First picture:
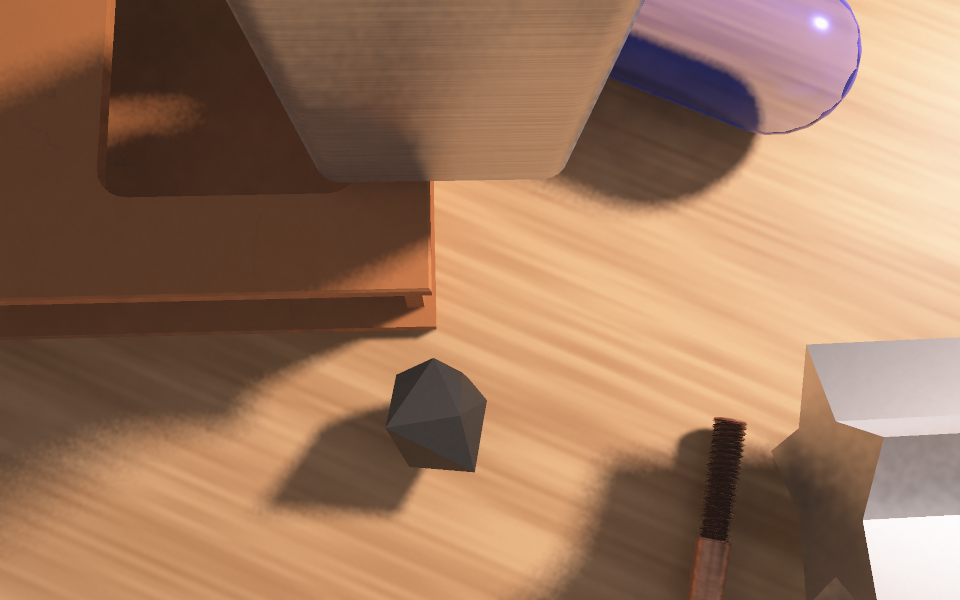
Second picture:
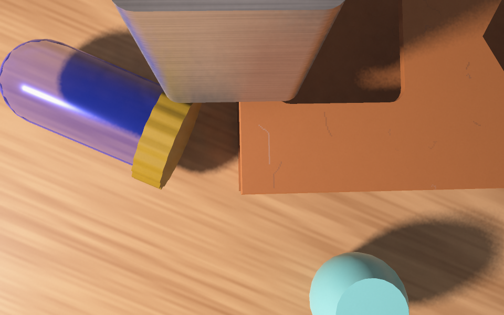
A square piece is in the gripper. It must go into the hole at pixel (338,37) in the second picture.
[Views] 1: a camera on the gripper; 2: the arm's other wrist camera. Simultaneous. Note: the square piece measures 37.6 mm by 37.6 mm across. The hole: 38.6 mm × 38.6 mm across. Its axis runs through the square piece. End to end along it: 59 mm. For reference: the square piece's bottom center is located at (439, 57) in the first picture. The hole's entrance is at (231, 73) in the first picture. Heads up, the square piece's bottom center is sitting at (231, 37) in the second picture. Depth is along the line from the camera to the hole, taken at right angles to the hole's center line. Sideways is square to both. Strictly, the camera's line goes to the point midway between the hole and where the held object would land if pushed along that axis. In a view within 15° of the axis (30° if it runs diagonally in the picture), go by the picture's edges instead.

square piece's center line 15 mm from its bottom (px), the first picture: (438, 13)
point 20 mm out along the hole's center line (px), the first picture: (193, 3)
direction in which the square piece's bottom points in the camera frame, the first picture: [-0.04, 0.12, 0.99]
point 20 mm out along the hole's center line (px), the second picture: (357, 14)
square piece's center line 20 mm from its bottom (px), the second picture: (230, 5)
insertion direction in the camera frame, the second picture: [-0.05, 0.03, 1.00]
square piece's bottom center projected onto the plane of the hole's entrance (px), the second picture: (230, 40)
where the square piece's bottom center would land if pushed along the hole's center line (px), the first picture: (440, 67)

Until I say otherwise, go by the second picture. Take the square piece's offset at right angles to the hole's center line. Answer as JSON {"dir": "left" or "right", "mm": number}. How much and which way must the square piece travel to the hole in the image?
{"dir": "right", "mm": 28.7}

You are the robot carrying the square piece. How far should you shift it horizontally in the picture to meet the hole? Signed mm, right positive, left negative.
+28.7 mm

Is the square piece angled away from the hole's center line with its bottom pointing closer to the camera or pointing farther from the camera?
closer

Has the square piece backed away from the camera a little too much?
No

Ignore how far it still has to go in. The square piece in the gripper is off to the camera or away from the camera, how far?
To the camera, 13.1 mm.

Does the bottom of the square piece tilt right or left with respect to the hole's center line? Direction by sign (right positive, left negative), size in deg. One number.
2
